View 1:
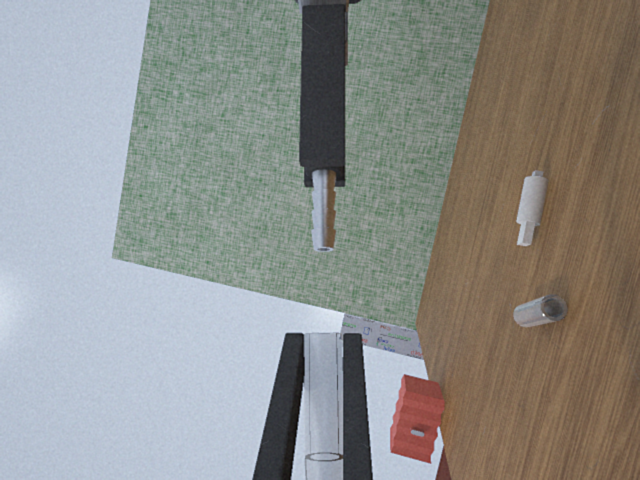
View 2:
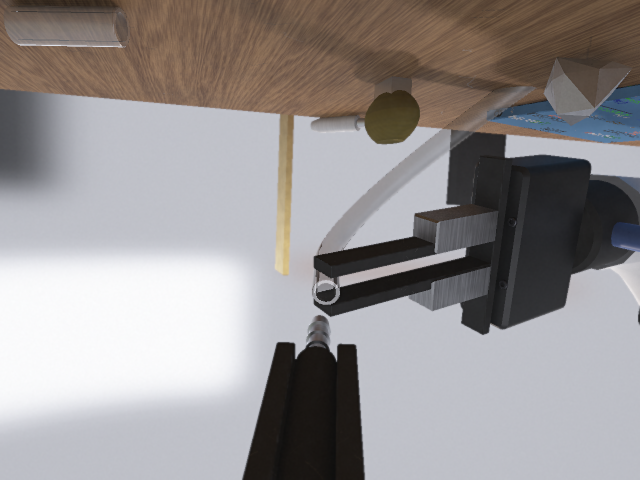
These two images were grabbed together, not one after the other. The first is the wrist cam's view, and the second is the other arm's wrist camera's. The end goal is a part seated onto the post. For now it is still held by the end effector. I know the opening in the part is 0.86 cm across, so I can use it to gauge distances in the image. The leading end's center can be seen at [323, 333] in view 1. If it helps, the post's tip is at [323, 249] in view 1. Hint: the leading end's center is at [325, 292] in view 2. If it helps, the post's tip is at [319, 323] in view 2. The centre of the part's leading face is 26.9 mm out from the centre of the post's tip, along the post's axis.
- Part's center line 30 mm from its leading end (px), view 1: [324, 436]
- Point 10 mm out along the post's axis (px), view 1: [323, 279]
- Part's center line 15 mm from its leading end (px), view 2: [326, 278]
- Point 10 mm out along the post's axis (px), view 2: [320, 310]
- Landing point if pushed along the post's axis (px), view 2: [323, 323]
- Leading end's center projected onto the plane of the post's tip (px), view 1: [323, 248]
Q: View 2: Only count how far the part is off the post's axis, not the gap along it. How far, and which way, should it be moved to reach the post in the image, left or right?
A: 1.4 mm left
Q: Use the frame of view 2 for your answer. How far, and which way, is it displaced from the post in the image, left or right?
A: 1.4 mm right
